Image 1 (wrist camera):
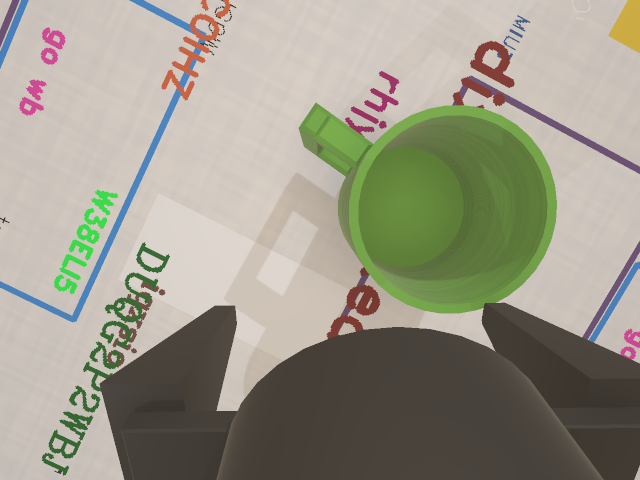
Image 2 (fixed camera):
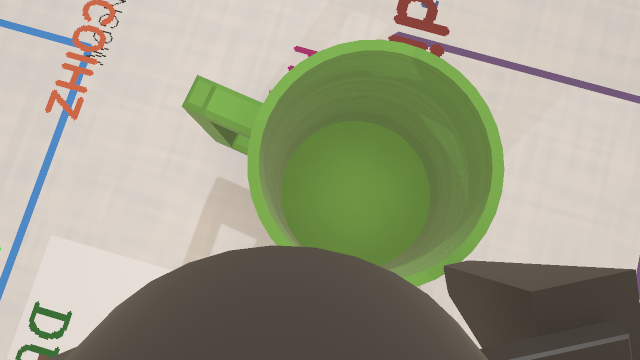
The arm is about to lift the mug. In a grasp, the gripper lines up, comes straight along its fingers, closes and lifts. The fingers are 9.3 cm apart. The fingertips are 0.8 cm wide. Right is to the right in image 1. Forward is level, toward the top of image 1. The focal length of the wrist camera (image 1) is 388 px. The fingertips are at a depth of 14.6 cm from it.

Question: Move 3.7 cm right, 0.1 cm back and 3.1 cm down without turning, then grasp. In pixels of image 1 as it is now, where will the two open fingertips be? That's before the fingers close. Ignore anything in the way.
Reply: (331, 298) and (535, 296)

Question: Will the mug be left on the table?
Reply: Yes
